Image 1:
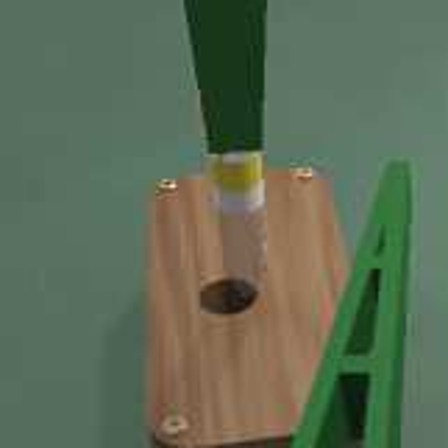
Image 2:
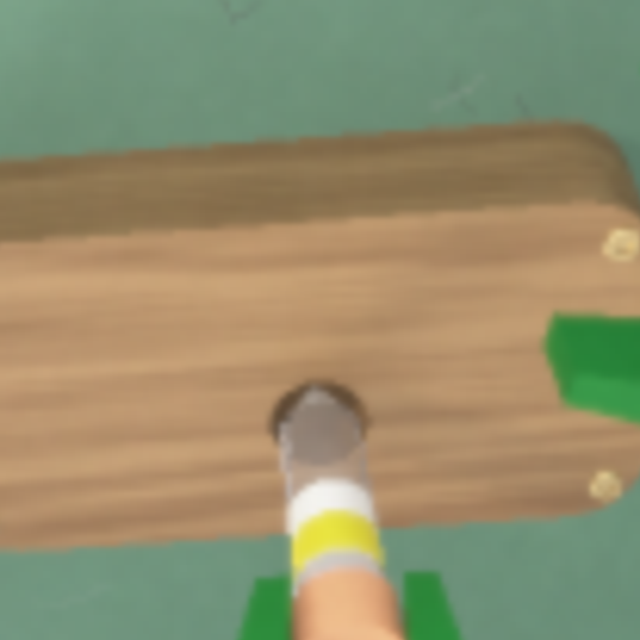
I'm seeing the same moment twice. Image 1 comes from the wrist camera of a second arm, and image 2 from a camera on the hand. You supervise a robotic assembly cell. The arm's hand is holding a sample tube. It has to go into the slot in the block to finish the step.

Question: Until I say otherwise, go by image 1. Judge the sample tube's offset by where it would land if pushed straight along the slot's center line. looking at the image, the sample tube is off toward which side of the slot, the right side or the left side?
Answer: the right side

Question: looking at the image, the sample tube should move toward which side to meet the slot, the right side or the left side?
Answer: the left side

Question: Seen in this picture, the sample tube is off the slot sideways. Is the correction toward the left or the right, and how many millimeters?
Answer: Toward the left, 4.5 mm

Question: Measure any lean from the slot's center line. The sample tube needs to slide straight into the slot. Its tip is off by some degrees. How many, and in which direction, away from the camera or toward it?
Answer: 3 degrees, away from the camera.
